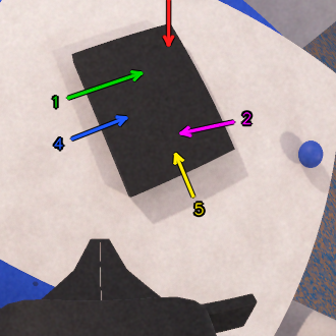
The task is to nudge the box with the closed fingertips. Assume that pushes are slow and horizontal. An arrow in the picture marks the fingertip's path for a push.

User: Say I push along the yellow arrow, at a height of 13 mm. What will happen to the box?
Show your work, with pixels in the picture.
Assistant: The push goes from (193, 196) to (175, 154).
In the picture, it goes mostly up.
The center of mass is at (152, 102).
The push's line passes through the center of mass.
Pushing up, through the center of mass, slides it with almost no turn.
Answer: It slides along with almost no turn.
